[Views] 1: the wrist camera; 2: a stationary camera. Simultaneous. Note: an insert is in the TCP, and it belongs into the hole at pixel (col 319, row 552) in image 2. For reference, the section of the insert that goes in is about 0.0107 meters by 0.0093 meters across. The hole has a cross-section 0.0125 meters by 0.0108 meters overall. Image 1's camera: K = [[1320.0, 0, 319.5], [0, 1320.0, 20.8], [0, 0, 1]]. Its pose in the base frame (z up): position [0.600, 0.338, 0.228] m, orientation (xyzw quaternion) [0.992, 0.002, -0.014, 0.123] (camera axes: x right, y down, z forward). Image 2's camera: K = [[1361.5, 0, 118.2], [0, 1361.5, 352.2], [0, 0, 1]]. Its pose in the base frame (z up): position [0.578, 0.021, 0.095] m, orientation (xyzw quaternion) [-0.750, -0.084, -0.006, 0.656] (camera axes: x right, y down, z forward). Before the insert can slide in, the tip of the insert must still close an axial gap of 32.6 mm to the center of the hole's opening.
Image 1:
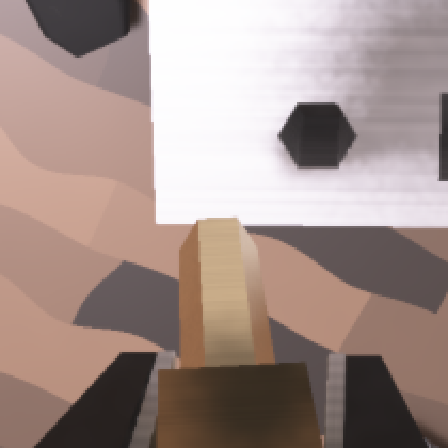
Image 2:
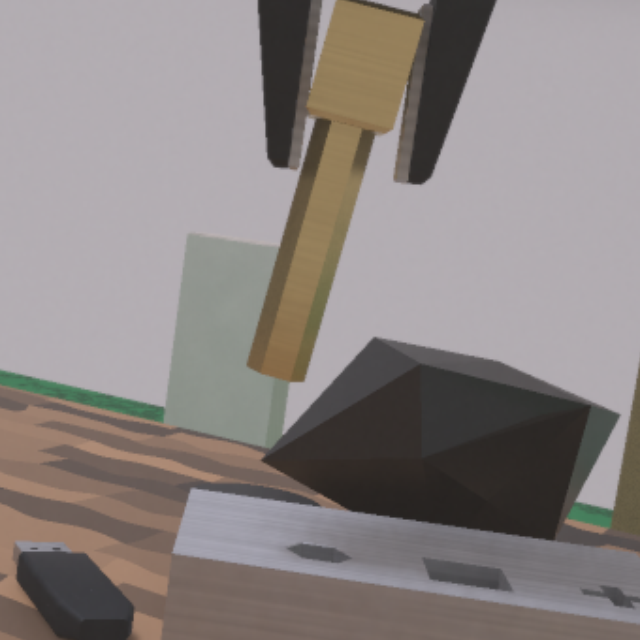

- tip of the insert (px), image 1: (218, 249)
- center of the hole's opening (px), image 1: (317, 136)
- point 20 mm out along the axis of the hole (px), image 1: (313, 181)
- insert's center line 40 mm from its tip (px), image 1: (230, 400)
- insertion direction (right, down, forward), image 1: [0.03, -0.24, 0.97]
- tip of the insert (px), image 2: (275, 374)
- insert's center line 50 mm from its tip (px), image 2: (353, 98)
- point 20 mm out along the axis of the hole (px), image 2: (334, 446)
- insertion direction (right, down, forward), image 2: [-0.12, 0.98, 0.14]
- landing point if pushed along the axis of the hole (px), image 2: (250, 549)
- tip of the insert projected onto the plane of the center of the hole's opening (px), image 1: (239, 165)
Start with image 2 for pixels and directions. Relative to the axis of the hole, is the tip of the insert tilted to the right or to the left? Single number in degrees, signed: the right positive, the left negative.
-7.9
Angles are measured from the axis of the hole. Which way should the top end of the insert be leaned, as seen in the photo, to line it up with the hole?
Left
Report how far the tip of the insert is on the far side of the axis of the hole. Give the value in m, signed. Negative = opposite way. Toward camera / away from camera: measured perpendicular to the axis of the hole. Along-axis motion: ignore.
-0.006
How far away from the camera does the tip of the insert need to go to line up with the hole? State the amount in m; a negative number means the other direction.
+0.006
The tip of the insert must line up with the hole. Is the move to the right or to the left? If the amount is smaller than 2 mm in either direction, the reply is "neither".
right
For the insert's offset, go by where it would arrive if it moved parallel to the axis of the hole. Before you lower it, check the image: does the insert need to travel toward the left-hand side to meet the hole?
No
